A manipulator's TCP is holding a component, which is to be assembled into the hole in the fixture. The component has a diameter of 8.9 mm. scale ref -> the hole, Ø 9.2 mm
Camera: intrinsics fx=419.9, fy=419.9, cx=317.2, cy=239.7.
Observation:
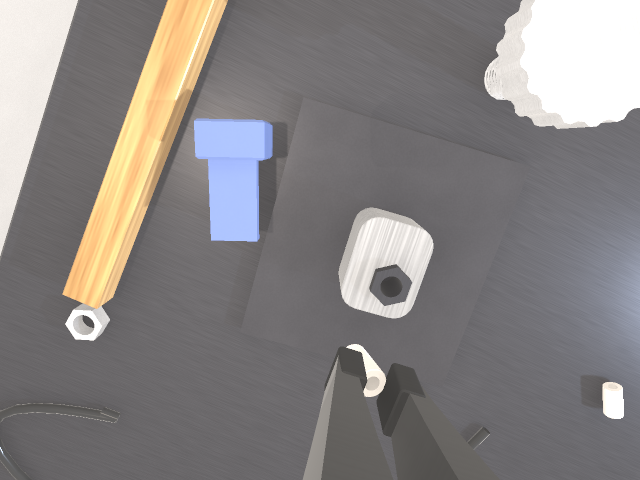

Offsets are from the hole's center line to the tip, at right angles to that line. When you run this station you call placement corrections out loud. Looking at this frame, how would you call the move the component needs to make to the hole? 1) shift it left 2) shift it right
2
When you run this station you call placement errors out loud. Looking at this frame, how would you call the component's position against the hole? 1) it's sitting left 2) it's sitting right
1
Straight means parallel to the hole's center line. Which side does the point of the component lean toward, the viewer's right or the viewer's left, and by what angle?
The viewer's left, 15°
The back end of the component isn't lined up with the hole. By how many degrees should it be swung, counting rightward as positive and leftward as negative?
-15°
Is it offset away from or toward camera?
Away
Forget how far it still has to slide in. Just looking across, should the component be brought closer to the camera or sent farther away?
closer
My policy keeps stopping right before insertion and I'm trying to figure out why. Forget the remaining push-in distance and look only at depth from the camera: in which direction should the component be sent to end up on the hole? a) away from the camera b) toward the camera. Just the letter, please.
b
